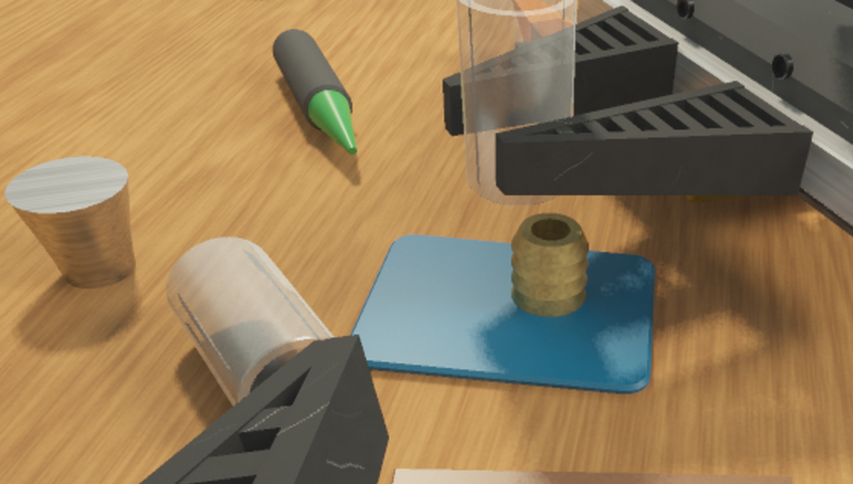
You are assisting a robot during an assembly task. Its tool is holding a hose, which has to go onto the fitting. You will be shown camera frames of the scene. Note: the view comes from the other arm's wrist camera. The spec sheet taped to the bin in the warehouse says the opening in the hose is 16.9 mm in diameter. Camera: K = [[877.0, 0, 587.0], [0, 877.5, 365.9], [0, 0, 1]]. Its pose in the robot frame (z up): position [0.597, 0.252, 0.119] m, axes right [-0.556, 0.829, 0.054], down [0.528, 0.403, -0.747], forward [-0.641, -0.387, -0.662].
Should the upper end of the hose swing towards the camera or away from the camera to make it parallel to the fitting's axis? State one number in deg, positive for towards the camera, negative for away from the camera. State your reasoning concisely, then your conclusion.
If it were straight, the hose would be seen about 60° from end-on
It's seen about 60° from end-on
Its upper end leans 60 - 60 = 0°
Answer: 0
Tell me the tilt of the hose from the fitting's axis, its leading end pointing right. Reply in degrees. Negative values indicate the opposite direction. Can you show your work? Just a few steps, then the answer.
Leading end at [519, 178]
30 mm back along its center line: [516, 30]
If it were straight, that would be at [519, 30]
The difference has a component of 2.7 px left
At about 5.59 px/mm, that's 2.7 / 5.59 = 0.5 mm
Its upper end leans asin(0.5 / 30) = 1° that way, so its leading end points right
Answer: 1
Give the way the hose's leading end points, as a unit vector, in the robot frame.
[-0.02, 0.01, -1.00]
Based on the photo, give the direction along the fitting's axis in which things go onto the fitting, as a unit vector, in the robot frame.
[0.00, 0.00, -1.00]
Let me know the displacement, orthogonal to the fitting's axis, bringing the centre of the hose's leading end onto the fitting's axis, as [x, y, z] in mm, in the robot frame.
[-0.8, 7.5, 0.0]
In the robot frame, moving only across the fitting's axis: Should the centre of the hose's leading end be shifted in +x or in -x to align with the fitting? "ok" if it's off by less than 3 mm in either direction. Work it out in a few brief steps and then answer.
Move right ≈ 6.6 mm, along [-0.59, 0.81, 0.00]
Move away from the camera ≈ -3.7 mm, along [-0.81, -0.59, 0.00]
x: 6.6 × -0.59 + -3.7 × -0.81 = -0.9 mm
Answer: ok
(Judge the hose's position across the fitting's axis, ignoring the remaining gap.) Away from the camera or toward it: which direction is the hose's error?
Away from the camera.
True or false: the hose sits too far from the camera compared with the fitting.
True
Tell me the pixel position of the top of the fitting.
[550, 229]
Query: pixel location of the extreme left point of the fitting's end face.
[519, 228]
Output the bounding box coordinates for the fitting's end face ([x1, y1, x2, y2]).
[519, 212, 581, 246]
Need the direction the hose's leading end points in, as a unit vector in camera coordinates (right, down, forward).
[-0.04, 0.74, 0.67]
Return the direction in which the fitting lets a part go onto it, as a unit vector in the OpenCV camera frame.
[-0.05, 0.75, 0.66]
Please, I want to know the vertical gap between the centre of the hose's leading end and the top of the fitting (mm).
9.5
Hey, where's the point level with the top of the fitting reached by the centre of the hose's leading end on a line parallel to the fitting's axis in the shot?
[519, 218]
